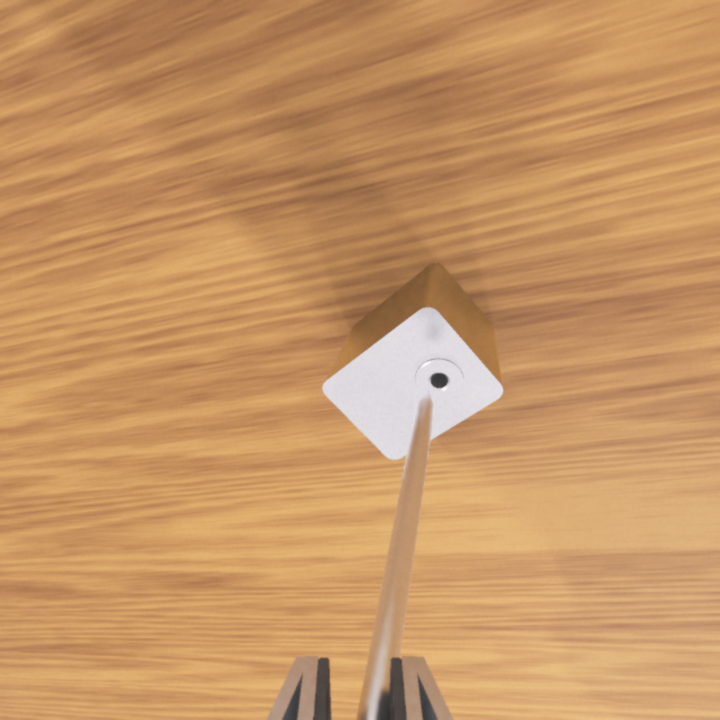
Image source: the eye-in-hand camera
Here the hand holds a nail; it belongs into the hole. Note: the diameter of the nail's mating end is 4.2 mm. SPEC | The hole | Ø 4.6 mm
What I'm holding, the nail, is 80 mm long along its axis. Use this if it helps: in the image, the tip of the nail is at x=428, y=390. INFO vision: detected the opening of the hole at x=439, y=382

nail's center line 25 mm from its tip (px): x=414, y=471
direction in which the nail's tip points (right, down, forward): [0.21, -0.57, 0.80]
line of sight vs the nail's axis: 39°
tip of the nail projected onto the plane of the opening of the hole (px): x=431, y=364
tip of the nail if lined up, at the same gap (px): x=436, y=409
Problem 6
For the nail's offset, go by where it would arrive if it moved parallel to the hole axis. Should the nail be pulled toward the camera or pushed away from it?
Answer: pushed
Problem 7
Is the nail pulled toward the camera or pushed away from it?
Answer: pulled
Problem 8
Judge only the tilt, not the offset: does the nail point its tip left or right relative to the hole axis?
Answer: right
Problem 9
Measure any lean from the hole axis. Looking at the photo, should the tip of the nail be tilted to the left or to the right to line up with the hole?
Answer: To the left.
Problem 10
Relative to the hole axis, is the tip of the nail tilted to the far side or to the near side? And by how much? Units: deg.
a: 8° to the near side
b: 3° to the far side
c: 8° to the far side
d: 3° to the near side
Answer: a
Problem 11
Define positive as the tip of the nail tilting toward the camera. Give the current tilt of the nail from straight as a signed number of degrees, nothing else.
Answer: 8
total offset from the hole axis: 5 mm
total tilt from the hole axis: 9°
